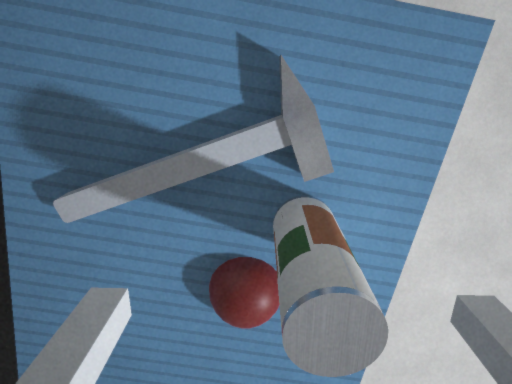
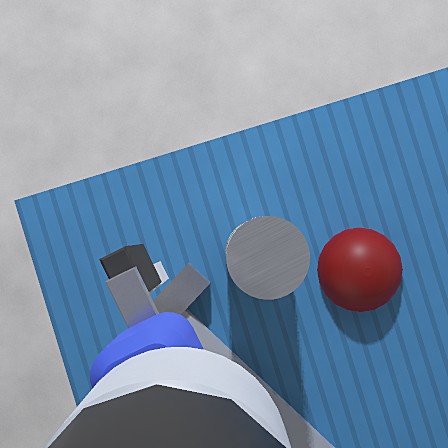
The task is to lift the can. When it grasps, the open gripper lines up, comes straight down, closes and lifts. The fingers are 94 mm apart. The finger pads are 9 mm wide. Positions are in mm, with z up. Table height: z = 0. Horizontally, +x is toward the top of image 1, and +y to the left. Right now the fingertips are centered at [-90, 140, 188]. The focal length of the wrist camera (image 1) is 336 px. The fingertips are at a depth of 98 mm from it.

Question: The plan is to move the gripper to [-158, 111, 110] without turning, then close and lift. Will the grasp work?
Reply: Yes
